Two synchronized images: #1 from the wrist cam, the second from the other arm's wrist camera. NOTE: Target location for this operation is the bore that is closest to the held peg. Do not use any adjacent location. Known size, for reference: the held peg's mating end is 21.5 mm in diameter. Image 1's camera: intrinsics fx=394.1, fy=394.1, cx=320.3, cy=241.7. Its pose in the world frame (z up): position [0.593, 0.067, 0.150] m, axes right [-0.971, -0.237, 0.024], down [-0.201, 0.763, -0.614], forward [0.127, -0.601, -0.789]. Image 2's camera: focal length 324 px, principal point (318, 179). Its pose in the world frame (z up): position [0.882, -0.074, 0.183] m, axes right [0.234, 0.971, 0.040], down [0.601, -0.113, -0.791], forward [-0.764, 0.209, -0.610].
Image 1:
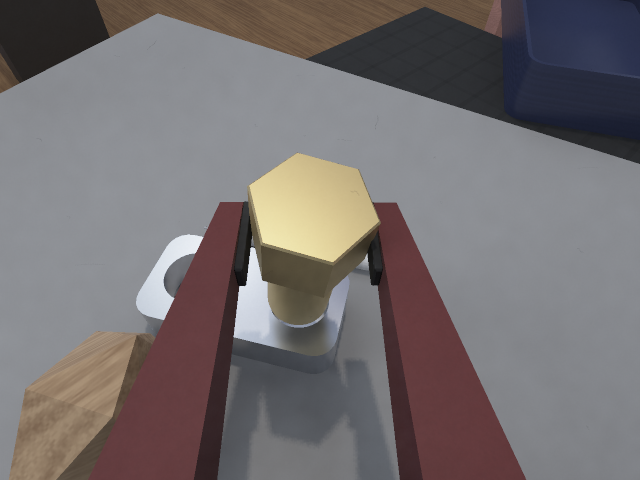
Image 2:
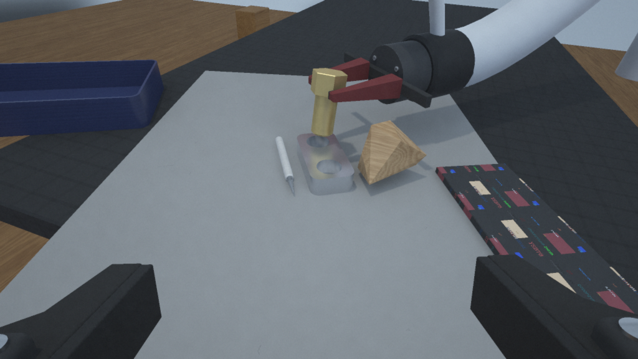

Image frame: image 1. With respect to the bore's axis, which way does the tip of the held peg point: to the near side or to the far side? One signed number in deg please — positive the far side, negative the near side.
9

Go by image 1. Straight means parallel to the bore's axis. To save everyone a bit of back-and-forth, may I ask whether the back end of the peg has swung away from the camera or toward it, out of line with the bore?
Toward

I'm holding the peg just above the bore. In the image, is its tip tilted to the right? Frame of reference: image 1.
No

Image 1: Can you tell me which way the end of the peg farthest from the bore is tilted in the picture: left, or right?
Right

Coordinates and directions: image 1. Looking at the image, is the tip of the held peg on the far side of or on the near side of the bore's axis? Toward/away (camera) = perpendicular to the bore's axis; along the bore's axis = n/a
near side

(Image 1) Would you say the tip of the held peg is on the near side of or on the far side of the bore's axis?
near side

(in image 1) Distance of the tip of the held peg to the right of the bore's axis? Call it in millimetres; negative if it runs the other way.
-0.6

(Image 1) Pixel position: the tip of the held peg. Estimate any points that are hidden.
(297, 297)

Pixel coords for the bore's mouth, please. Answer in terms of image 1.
(299, 300)

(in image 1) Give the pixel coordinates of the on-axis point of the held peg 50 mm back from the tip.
(310, 222)

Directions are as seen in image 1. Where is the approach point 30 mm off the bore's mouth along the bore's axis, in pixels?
(297, 253)

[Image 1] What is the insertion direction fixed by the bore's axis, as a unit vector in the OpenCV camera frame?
[-0.02, 0.61, 0.79]

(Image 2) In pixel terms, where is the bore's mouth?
(317, 141)

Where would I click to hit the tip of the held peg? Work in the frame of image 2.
(321, 133)

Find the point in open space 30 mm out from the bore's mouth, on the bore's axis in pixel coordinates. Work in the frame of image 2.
(319, 113)

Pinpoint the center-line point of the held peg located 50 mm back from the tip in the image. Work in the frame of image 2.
(328, 81)

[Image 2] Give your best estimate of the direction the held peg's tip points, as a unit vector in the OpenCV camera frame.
[-0.12, 0.87, 0.49]

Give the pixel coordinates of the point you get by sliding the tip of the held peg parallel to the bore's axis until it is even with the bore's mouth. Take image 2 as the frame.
(321, 140)

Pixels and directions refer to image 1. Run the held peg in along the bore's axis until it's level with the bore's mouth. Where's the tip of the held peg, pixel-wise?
(298, 309)
